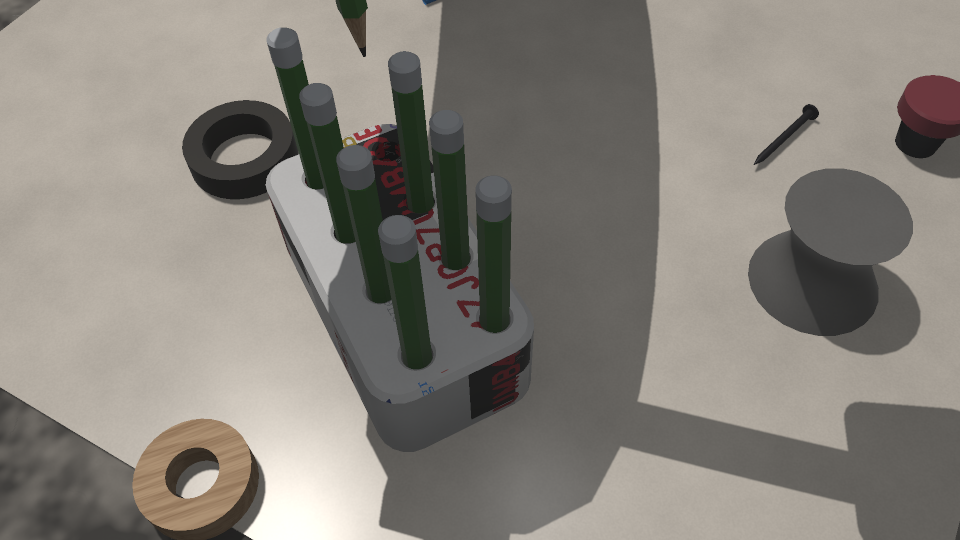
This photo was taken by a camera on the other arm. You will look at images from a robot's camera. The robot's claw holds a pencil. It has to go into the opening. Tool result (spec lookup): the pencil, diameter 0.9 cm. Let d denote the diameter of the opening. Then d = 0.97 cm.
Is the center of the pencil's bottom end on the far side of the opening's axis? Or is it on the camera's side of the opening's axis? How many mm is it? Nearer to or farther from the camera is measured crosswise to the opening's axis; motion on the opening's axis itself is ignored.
far side, 1.3 mm
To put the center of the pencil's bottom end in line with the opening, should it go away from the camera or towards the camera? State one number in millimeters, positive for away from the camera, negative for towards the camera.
-1.3
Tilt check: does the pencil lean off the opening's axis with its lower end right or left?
right
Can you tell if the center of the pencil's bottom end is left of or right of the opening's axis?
left
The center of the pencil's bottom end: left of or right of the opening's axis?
left
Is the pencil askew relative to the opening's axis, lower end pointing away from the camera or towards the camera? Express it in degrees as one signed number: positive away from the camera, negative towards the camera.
7.1
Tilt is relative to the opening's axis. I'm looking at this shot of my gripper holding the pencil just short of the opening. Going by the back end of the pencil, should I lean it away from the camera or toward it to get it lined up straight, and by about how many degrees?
Away from the camera, 7.1°
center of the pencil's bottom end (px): [364, 56]
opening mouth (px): [388, 149]
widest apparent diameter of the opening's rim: 28 px
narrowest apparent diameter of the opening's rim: 20 px
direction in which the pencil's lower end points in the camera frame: [0.05, 0.46, 0.89]
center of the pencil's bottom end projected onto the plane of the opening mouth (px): [379, 148]
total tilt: 7.7°
